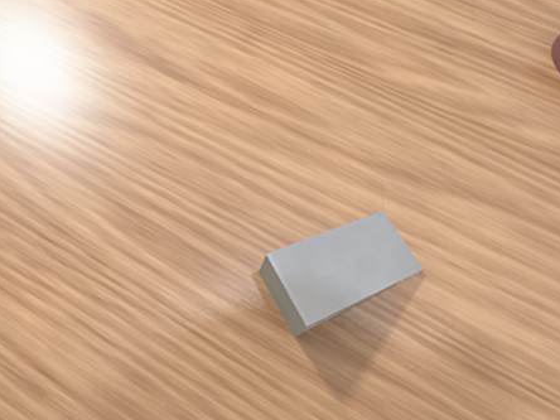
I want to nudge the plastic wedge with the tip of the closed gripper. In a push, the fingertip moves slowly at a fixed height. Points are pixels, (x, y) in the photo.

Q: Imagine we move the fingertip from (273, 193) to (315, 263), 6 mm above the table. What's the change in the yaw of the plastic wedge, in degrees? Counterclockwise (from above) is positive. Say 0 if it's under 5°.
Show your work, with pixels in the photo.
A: In the photo, it goes mostly down.
The center of mass is at (327, 274).
The push's line passes through the center of mass.
Pushing down, through the center of mass, slides it with almost no turn.
Answer: 0
